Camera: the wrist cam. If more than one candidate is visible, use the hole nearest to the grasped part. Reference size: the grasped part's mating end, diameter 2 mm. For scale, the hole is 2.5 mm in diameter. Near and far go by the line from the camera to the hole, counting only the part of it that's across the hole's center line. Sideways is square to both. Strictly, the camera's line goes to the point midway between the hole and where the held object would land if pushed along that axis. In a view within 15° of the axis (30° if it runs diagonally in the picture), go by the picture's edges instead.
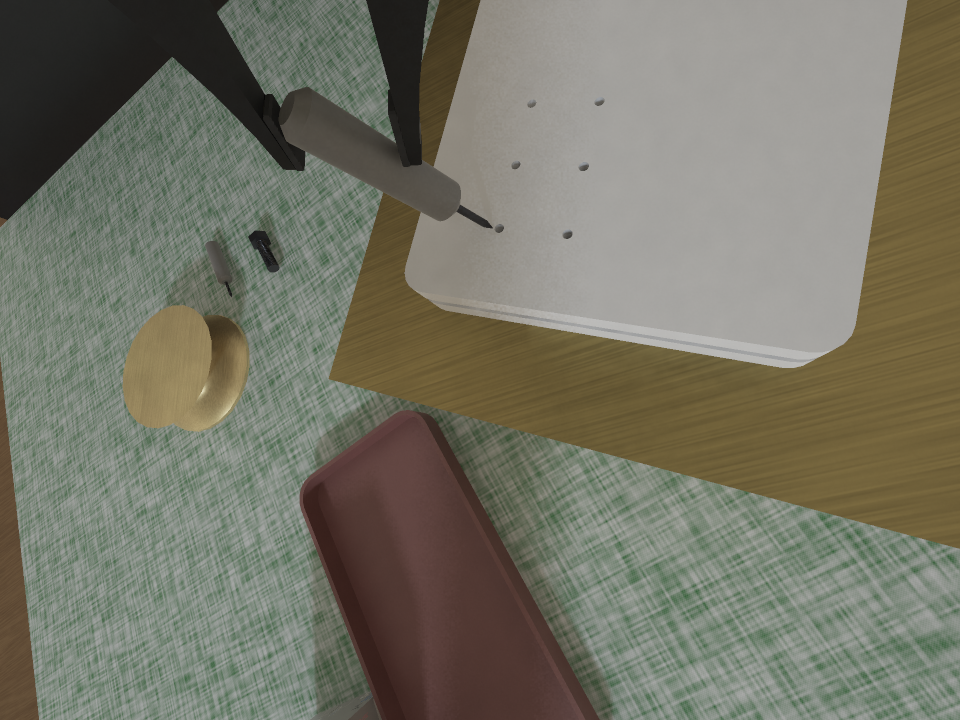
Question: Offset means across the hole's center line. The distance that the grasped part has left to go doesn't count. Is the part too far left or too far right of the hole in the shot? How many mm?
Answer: Left, 1.4 mm

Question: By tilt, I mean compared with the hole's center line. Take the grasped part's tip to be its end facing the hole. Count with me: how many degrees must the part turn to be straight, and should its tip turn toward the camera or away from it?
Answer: 11 degrees, away from the camera.

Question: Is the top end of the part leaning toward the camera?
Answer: No

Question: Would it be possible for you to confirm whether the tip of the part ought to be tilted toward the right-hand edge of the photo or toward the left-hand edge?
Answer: It ought to be tilted toward the left-hand edge.

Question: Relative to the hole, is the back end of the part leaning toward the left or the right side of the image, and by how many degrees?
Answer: Toward the left side, 18 degrees

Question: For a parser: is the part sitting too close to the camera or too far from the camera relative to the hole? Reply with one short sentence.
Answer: It is too far from the camera.

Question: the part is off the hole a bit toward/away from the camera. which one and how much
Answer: away, 1.2 mm

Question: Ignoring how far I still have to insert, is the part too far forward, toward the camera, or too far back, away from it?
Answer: It's too far back.
